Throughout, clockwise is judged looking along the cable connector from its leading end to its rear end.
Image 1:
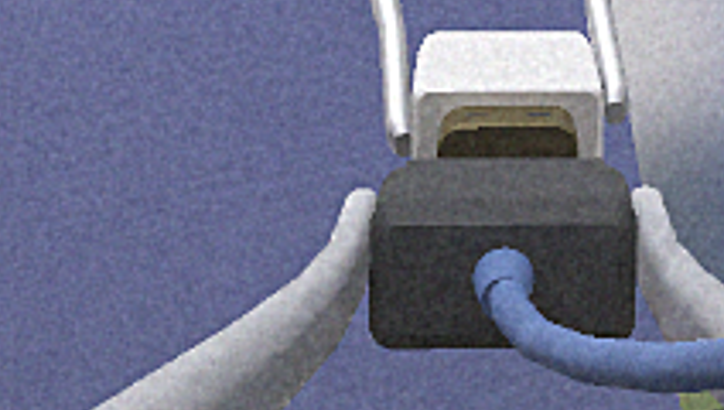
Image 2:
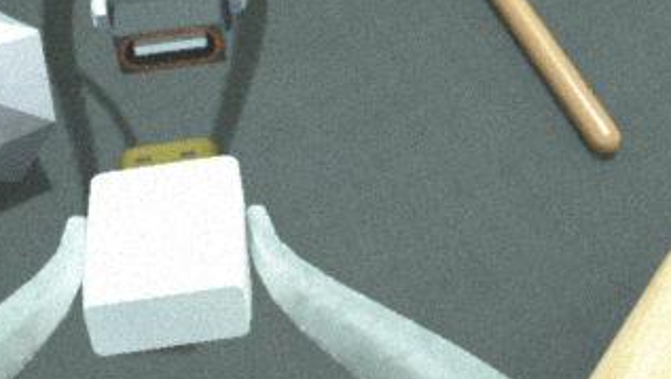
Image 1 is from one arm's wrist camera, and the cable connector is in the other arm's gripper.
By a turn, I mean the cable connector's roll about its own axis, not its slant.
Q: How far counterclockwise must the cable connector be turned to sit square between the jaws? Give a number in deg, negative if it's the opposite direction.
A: 8
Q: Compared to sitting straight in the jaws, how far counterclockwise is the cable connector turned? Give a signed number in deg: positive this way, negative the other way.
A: -8
